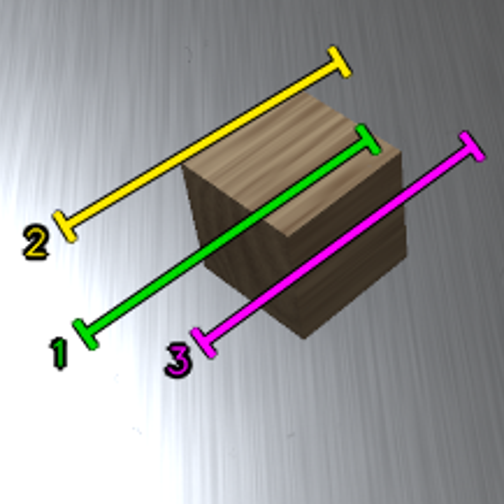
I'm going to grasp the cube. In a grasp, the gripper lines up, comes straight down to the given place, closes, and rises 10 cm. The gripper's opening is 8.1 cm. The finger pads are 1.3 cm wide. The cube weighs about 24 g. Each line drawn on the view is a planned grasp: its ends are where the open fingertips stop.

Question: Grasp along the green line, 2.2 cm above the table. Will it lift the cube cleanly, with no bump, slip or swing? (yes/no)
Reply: yes
